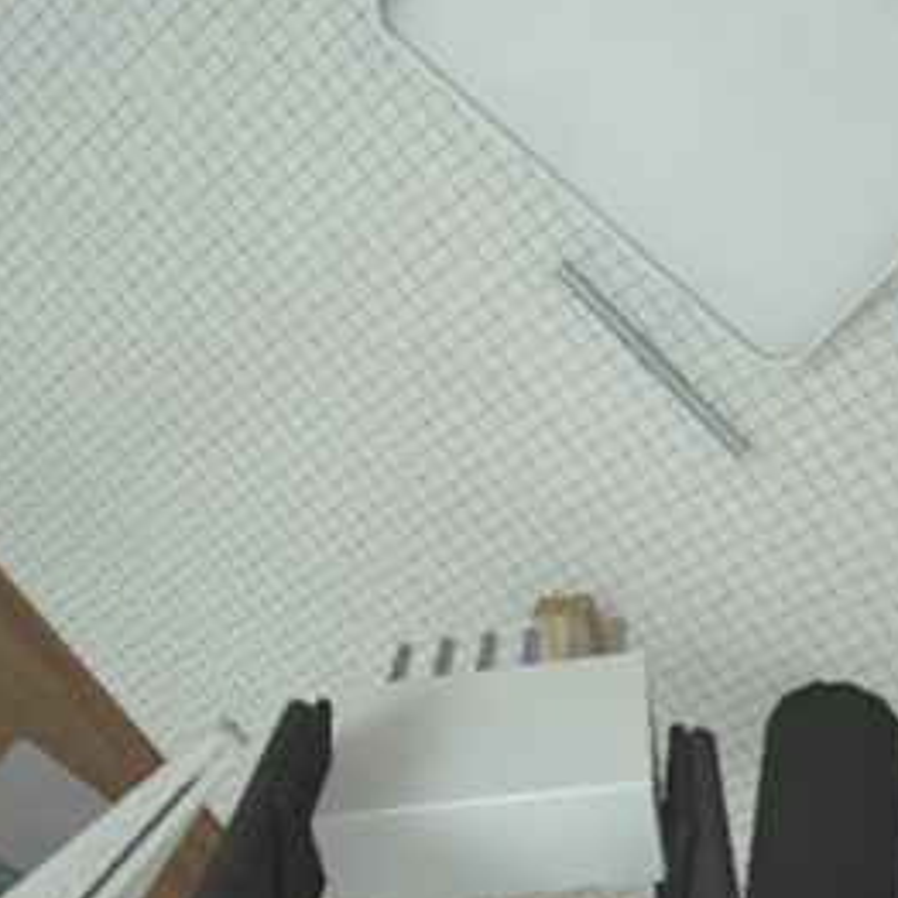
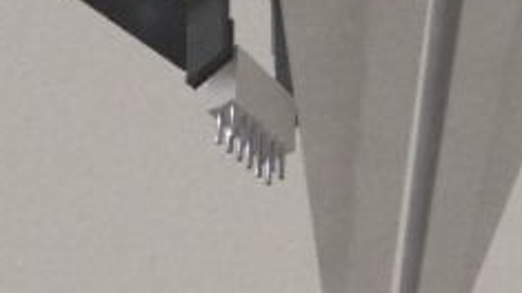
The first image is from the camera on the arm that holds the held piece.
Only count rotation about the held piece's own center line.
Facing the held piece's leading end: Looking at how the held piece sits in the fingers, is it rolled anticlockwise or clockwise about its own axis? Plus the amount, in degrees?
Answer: 12° clockwise
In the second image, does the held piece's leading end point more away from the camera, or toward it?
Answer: toward
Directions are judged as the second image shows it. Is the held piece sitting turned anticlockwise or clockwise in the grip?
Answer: clockwise
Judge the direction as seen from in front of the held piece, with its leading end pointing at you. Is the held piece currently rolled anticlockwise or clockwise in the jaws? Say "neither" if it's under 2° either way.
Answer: clockwise
